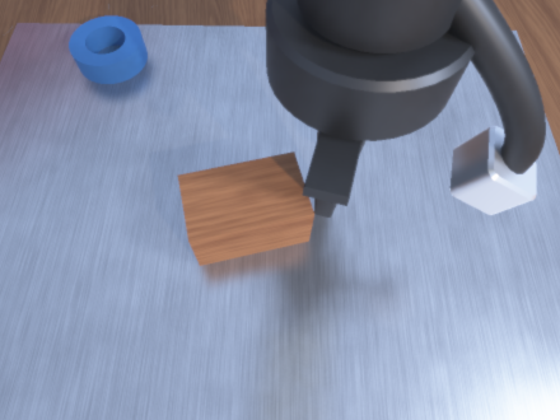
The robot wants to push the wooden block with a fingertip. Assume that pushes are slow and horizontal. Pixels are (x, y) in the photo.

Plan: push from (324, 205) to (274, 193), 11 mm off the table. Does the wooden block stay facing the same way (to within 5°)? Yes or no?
No
